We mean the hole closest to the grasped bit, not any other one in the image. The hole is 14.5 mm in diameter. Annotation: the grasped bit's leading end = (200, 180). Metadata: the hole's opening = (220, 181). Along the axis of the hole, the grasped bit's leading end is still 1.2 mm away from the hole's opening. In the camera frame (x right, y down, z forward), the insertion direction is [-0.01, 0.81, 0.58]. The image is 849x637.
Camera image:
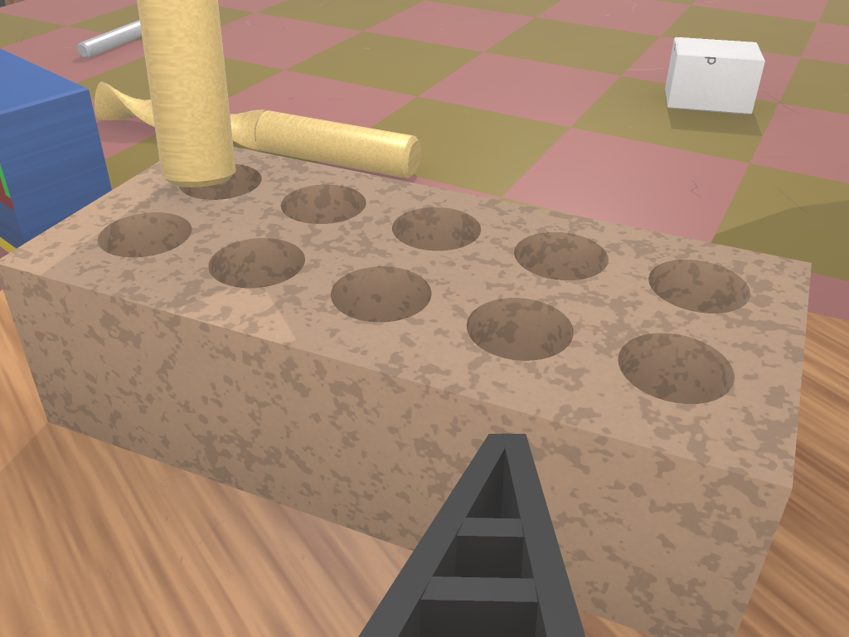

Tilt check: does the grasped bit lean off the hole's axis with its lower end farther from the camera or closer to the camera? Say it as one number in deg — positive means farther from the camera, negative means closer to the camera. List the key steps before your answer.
If it were straight, the grasped bit would be seen about 65° from end-on
It's seen about 77° from end-on
Its top leans 77 - 65 = 12° farther from the camera, so its lower end points closer to the camera
Answer: -12
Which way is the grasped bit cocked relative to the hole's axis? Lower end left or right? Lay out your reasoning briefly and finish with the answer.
Lower end at (200, 180)
20 mm back along its center line: (185, 61)
If it were straight, that would be at (182, 67)
The difference has a component of 4.0 px right
At about 6.28 px/mm, that's 4.0 / 6.28 = 0.6 mm
Its top leans asin(0.6 / 20) = 2° that way, so its lower end points left
Answer: Left
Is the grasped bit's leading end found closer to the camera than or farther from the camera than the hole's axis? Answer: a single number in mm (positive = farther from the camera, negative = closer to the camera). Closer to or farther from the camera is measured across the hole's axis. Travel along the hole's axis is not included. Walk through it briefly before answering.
Lower end at (200, 180), hole at (220, 181)
Gap along the axis ≈ 1.2 mm
Pushed straight in, it lands at (201, 186)
Its miss has a component of 3.1 px closer to the camera
Scale that way ≈ 2.46 px/mm
Offset = 3.1 / 2.46 = 1.3 mm
Answer: -1.3
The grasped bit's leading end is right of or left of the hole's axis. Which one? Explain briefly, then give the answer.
Lower end at (200, 180), hole at (220, 181)
Gap along the axis ≈ 1.2 mm
Pushed straight in, it lands at (201, 186)
Its miss has a component of 20.1 px left
Scale that way ≈ 5.77 px/mm
Offset = 20.1 / 5.77 = 3.5 mm
Answer: Left
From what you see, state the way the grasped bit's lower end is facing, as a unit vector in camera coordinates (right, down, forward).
[0.01, 0.92, 0.40]
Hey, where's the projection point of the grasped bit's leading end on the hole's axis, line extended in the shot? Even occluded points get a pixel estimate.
(219, 174)
